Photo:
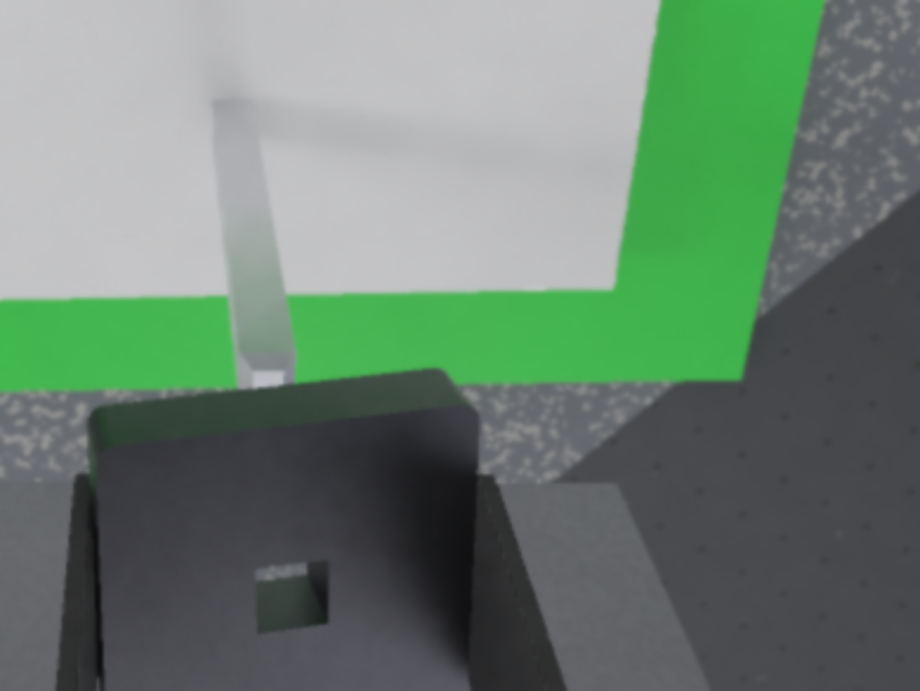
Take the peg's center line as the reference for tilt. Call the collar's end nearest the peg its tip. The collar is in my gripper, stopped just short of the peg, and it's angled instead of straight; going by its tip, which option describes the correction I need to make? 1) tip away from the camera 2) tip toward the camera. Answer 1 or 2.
2
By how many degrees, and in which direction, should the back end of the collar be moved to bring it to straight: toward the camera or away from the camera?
10.2°, away from the camera
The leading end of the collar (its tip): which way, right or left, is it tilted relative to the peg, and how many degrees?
Left, 10.9°
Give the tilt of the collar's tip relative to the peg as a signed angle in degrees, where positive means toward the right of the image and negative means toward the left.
-10.9°
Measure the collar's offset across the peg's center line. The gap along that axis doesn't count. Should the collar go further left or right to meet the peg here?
right
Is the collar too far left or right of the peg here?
left
